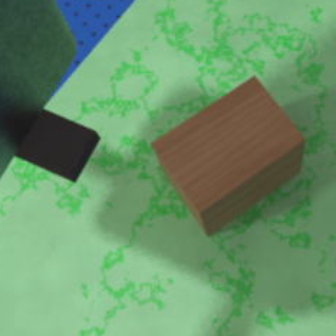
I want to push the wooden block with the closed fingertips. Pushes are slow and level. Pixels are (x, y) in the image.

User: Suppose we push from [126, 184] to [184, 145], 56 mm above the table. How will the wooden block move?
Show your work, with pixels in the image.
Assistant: In the image, it goes mostly right.
The center of mass is at [230, 158]. Projected to the push's height, it's at [228, 144].
The push's line passes above the center of mass.
Pushing right, above the center of mass, turns it clockwise.
Answer: It slides, and turns clockwise by about 5° (seen from above).
